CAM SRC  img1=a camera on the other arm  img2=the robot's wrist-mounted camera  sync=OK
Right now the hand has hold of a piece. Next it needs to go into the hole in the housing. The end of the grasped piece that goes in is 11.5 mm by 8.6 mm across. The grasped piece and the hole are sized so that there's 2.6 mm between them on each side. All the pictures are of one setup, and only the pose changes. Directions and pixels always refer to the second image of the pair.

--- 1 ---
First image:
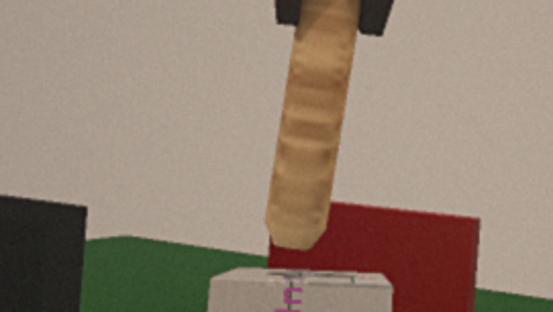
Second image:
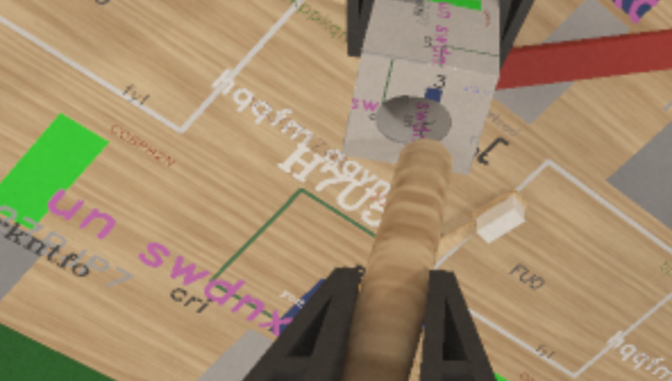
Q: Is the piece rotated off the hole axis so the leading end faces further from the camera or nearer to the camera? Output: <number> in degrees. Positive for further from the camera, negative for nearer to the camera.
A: 9
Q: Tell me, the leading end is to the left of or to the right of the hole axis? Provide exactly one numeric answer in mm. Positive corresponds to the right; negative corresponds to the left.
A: 4.0
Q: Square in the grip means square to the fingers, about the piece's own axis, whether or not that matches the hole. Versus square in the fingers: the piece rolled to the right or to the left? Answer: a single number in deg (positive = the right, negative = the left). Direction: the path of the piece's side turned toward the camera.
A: 10
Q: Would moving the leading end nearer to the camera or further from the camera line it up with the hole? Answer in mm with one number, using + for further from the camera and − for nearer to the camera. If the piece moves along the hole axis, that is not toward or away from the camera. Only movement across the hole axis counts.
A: -3.0
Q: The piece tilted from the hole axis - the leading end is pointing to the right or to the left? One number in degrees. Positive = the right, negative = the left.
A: 4
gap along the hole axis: 5.1 mm

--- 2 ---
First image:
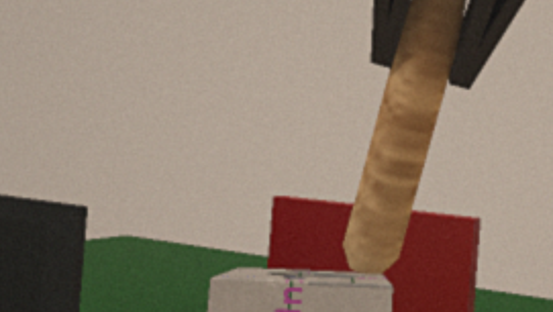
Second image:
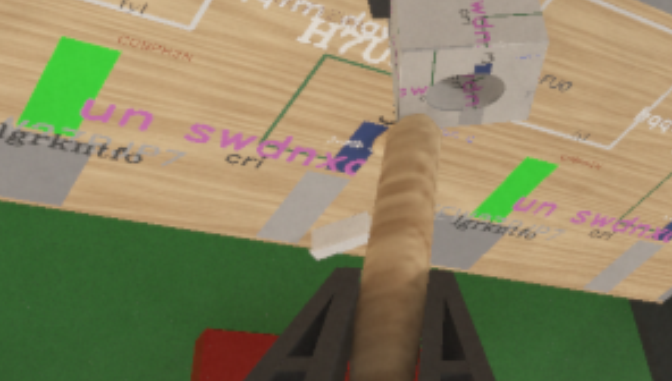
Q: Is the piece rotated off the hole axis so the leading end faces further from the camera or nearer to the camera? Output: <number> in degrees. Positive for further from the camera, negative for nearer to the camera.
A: 19
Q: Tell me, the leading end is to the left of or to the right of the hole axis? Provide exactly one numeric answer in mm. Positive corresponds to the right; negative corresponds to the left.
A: -11.1
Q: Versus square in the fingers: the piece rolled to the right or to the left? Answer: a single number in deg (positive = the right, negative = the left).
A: -22
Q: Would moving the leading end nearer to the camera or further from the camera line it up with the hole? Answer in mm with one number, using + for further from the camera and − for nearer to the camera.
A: -7.0
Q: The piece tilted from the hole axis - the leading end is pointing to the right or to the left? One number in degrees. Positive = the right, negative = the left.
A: 8
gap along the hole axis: 1.1 mm

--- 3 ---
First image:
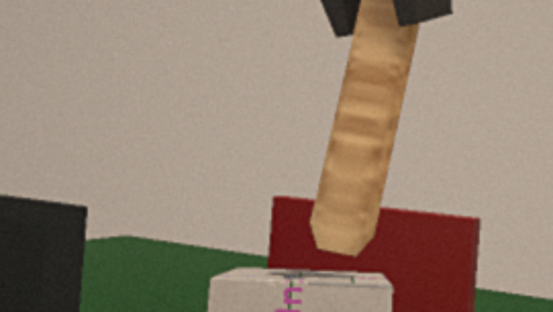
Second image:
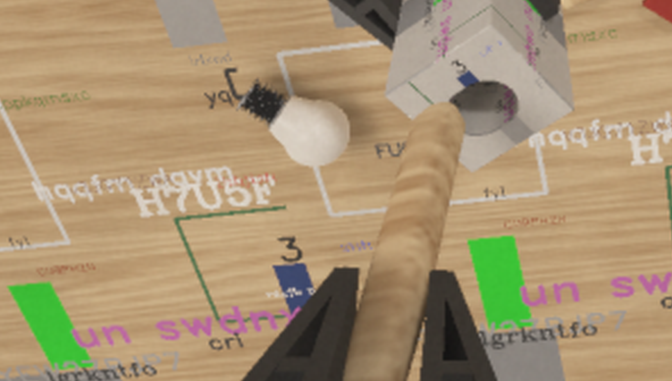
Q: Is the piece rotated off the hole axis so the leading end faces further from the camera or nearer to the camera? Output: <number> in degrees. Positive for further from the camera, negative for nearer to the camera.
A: -5
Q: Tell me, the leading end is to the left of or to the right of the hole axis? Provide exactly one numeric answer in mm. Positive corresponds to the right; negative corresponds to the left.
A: -8.5
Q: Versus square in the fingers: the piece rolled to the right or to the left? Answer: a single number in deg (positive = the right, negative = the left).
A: -31
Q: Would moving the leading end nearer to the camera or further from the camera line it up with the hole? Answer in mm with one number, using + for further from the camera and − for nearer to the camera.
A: 2.8
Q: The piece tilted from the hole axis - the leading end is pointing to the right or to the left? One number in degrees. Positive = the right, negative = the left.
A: 7
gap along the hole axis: 4.7 mm

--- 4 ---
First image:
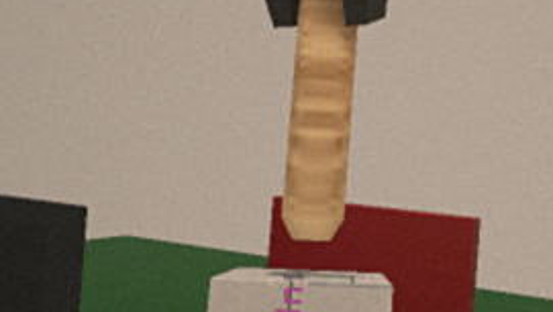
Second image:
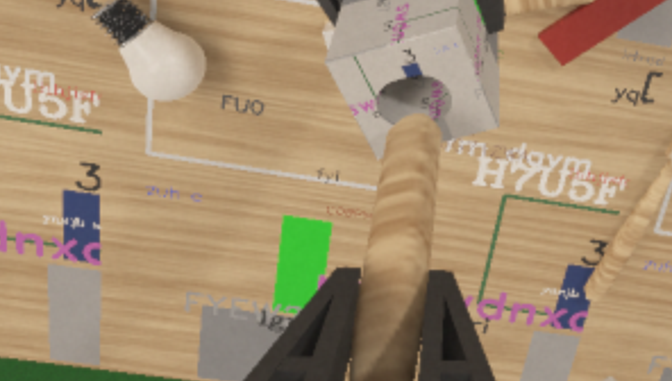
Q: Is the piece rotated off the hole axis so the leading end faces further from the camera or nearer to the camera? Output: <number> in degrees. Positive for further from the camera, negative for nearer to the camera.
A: 0
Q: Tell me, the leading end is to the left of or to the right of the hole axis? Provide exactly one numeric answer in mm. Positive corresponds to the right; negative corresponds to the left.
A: 1.0
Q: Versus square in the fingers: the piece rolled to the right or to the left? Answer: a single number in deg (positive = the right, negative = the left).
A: -23
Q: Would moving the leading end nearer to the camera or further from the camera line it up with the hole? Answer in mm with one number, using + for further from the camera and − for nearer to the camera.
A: -0.3
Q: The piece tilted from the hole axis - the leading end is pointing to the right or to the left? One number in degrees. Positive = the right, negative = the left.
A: 0
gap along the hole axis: 6.4 mm

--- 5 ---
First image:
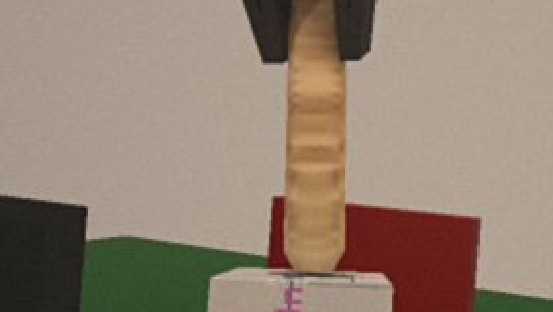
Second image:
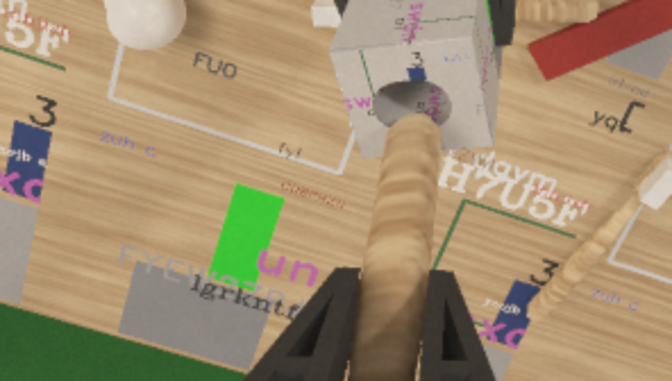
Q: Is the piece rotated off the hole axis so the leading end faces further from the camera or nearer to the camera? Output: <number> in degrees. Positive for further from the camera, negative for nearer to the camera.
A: 1
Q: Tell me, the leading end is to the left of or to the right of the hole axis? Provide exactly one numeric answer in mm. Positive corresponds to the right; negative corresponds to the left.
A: 1.5
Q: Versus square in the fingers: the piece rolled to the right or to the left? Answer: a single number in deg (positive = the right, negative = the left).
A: -14
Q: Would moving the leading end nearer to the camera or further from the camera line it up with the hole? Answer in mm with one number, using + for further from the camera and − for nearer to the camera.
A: -4.1
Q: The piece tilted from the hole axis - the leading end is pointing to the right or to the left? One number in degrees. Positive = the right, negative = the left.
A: -3
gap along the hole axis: 0.3 mm
